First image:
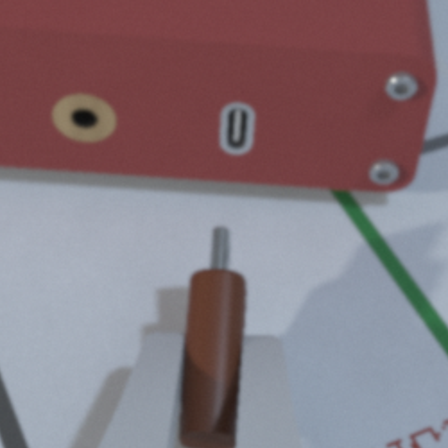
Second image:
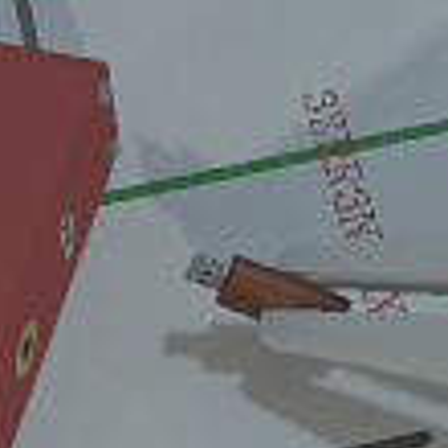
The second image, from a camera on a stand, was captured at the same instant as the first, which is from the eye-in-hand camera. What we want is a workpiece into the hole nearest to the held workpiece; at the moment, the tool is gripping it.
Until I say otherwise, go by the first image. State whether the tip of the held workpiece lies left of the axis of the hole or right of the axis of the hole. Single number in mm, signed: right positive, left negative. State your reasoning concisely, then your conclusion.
Tip at [221, 237], hole at [237, 128]
Gap along the axis ≈ 23.6 mm
Pushed straight in, it lands at [229, 128]
Its miss has a component of 7.2 px left
Scale that way ≈ 6.25 px/mm
Offset = 7.2 / 6.25 = 1.2 mm
Answer: -1.2
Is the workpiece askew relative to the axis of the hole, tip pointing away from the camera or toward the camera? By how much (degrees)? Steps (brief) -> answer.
Tip at [221, 237]
20 mm back along its center line: [212, 371]
If it were straight, that would be at [213, 349]
The difference has a component of 28.0 px away from the camera
At about 4.41 px/mm, that's 28.0 / 4.41 = 6.3 mm
Its back end leans asin(6.3 / 20) = 18° that way, so its tip points toward the camera
Answer: toward, 18°
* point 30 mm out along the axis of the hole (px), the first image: [227, 272]
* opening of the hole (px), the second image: [67, 235]
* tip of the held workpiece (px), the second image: [189, 265]
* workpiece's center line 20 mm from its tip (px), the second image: [291, 304]
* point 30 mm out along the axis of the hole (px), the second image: [225, 267]
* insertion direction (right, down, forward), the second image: [-0.97, -0.18, 0.18]
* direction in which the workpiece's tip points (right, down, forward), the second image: [-0.93, -0.36, -0.08]
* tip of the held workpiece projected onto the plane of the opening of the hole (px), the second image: [65, 241]
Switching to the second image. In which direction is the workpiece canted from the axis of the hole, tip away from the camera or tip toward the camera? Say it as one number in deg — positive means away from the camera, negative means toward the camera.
-16
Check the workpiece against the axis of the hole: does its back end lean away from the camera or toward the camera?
away
